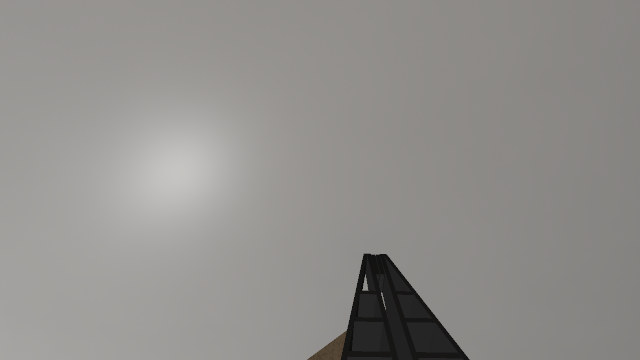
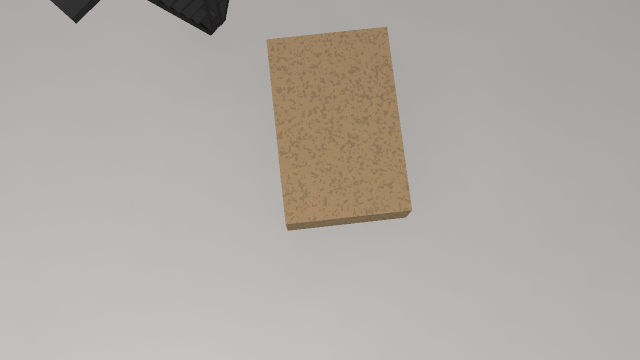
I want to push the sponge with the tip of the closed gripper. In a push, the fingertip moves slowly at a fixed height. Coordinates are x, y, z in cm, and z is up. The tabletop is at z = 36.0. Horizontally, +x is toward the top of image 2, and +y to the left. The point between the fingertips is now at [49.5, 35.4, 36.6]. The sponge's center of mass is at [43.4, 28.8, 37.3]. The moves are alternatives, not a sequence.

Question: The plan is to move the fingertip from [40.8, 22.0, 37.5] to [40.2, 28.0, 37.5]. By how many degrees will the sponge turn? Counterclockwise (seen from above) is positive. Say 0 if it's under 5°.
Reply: -28

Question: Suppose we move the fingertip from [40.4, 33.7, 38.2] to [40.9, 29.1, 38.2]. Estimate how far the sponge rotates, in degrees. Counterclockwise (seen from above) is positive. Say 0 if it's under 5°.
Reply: 25

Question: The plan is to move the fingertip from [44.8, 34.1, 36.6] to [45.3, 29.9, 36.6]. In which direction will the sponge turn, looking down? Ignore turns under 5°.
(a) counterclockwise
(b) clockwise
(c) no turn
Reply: b

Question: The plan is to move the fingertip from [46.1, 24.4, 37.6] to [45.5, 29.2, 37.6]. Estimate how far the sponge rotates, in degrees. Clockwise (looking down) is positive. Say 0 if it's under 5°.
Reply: -33

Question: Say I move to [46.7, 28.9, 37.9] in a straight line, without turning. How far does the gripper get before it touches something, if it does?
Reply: About 3.2 cm

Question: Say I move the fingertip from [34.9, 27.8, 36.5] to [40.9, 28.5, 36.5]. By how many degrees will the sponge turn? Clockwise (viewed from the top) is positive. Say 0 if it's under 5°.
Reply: 0

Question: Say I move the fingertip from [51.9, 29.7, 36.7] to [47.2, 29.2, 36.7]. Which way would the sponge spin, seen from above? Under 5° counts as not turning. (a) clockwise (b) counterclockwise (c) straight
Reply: c

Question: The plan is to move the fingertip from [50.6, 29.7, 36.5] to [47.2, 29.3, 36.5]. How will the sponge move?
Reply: It slides along with almost no turn.

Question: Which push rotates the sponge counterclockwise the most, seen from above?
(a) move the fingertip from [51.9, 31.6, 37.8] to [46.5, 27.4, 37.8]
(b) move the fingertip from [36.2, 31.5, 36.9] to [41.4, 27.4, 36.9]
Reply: (b)

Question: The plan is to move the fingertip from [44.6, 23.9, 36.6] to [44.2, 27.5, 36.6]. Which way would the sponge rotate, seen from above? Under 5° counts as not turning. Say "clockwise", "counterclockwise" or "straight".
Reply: counterclockwise

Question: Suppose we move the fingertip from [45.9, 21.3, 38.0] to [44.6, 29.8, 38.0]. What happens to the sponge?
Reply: It slides, and turns counterclockwise by about 35° (seen from above).

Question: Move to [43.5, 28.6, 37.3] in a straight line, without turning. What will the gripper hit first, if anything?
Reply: The sponge

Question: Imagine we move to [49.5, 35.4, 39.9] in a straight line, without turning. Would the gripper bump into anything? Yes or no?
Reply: No

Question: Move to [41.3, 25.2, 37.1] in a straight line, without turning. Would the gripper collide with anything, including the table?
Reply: Yes
